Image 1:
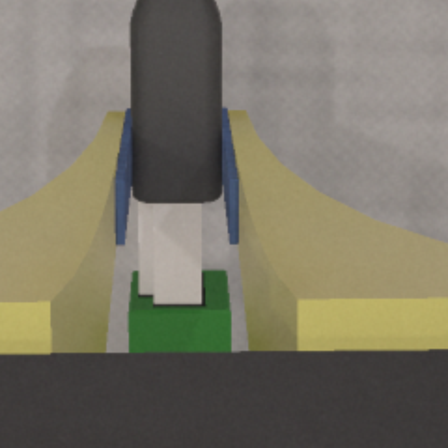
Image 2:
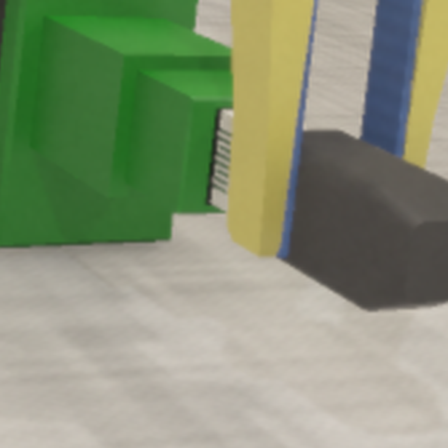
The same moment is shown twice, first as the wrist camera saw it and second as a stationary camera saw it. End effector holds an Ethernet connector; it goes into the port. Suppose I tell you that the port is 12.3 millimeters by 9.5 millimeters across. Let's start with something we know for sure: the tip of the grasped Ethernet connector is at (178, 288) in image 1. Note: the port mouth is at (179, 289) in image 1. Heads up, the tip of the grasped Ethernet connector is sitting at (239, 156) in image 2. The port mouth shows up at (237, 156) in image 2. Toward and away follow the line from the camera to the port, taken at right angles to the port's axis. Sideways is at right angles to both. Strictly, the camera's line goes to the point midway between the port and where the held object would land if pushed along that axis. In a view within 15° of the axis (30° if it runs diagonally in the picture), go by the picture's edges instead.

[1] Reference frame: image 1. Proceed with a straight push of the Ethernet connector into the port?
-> Yes. It's lined up and straight, so push it straight in.

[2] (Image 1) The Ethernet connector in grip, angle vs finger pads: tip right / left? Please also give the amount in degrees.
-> 0°
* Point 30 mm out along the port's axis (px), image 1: (177, 85)
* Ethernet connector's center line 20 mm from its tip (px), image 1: (176, 153)
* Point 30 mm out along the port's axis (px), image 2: (360, 221)
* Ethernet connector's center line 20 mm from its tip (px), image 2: (318, 198)
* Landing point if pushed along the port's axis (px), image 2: (238, 155)
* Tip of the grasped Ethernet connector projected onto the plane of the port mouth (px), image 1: (178, 289)
